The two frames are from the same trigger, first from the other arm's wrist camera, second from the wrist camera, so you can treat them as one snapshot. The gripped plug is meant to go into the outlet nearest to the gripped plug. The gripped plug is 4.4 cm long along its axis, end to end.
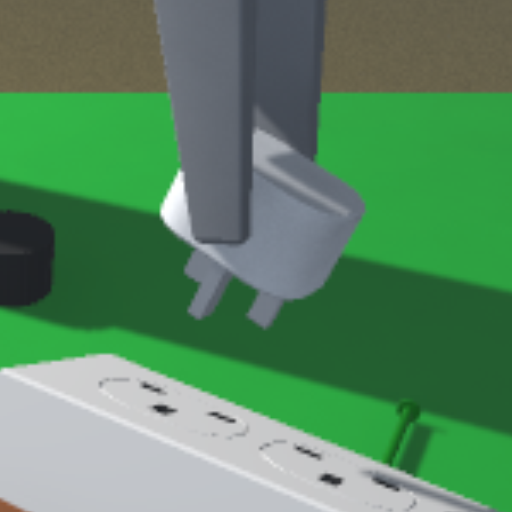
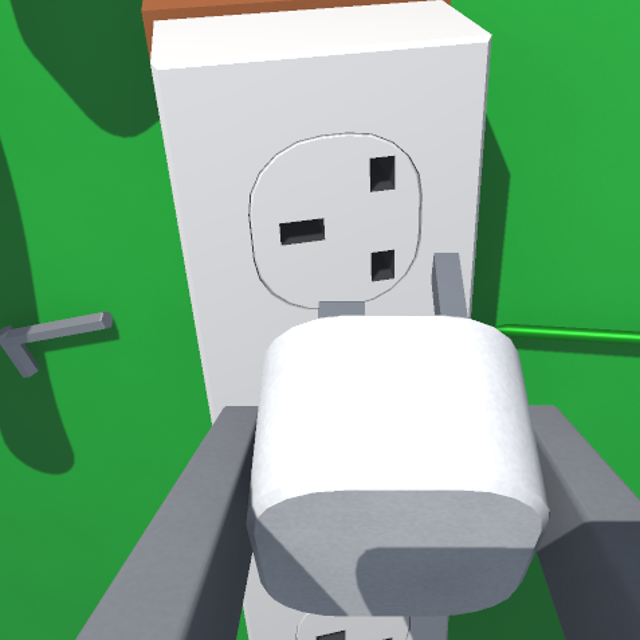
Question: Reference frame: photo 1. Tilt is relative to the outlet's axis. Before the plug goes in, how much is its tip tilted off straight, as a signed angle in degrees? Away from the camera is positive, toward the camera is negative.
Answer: +17°

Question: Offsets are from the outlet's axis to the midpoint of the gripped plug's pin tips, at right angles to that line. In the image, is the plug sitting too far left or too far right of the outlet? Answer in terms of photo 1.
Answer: Right

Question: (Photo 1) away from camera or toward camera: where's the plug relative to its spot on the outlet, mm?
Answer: away from camera, 2.3 mm

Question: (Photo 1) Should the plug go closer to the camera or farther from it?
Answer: Closer

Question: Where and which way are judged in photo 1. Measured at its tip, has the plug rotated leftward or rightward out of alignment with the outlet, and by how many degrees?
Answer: Leftward, 9°
